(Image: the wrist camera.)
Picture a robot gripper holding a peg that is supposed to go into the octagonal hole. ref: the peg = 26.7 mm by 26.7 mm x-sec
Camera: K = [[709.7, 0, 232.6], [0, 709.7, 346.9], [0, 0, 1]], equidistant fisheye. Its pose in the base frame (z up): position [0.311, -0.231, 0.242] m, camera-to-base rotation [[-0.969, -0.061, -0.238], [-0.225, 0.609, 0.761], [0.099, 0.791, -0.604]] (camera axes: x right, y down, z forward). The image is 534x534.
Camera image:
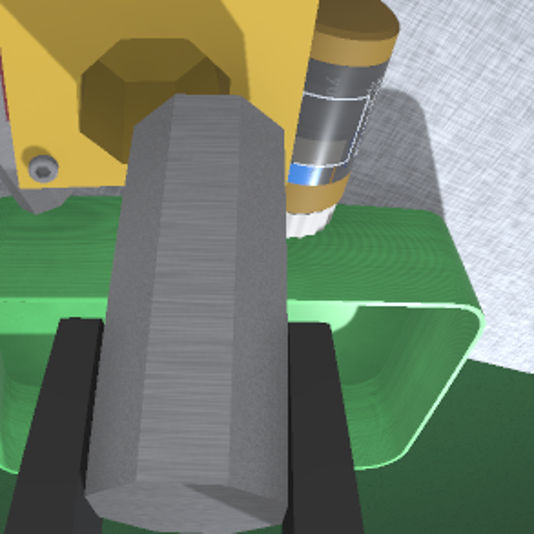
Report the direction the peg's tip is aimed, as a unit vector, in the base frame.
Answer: [-0.09, -0.19, -0.98]

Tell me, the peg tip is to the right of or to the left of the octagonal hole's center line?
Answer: Right

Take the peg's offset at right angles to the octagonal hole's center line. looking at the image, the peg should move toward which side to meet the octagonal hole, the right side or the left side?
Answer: the left side

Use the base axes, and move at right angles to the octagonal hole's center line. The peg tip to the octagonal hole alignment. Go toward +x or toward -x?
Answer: +x

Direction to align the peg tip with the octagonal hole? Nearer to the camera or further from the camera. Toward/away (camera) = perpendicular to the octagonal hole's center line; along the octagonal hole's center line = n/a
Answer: Nearer

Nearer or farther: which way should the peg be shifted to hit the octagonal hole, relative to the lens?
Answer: Nearer

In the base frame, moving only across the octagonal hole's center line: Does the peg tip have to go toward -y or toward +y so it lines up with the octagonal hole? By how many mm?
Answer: 4 mm -y

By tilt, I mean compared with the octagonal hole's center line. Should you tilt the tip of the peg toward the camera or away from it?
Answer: away

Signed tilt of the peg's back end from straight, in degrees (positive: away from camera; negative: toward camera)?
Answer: +10°

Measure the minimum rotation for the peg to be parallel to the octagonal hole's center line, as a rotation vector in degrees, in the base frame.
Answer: [11, -5, 0]

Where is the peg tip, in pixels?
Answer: [209, 148]

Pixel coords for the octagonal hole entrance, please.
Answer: [152, 104]

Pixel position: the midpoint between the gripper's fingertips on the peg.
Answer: [196, 340]

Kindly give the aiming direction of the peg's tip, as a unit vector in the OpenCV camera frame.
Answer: [0.03, -0.88, 0.47]

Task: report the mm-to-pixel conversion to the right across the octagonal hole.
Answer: 5.4

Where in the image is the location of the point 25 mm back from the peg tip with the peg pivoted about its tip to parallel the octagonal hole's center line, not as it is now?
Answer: [221, 242]

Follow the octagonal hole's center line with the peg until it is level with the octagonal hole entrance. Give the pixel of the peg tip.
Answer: [206, 127]
